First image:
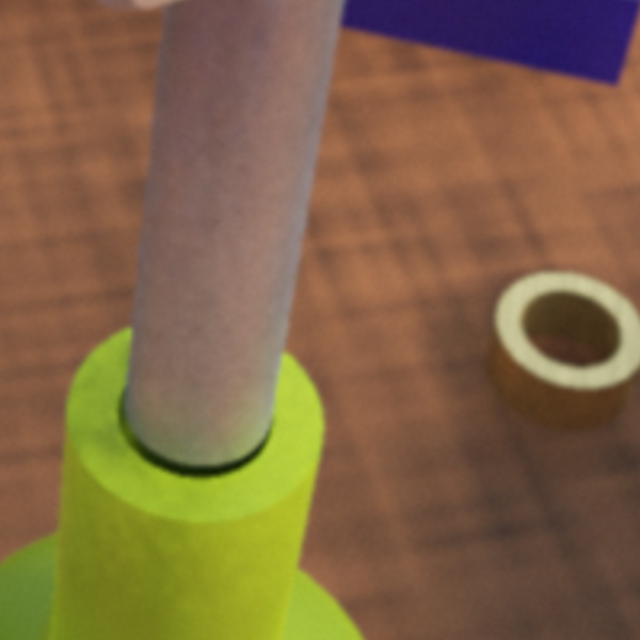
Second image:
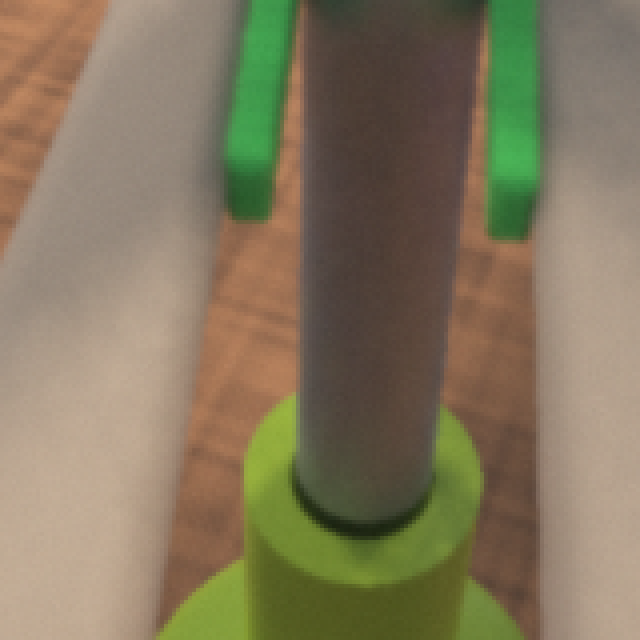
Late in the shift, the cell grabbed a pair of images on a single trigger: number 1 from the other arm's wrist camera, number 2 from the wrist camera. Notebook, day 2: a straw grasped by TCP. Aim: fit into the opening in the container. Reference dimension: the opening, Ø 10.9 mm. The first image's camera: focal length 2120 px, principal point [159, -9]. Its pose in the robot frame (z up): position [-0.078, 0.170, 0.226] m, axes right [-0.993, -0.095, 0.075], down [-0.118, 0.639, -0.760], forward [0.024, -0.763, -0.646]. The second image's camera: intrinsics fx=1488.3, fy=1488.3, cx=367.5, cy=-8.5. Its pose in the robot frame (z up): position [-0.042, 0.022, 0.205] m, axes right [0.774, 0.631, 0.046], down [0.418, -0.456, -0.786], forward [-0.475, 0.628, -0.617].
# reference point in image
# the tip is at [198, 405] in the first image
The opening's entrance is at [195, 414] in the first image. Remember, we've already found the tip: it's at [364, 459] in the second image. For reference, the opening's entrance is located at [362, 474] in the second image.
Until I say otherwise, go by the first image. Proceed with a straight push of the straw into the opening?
Yes. It's lined up and straight, so push it straight in.
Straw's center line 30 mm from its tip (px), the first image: [241, 87]
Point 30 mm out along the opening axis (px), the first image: [237, 104]
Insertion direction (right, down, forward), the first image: [-0.07, 0.76, 0.65]
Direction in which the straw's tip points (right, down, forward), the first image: [-0.07, 0.77, 0.64]
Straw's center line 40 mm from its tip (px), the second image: [391, 55]
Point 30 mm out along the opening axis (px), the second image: [383, 193]
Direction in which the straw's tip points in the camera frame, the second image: [-0.04, 0.78, 0.62]
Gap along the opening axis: 1 mm
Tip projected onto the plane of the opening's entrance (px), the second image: [363, 471]
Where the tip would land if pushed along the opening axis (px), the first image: [196, 418]
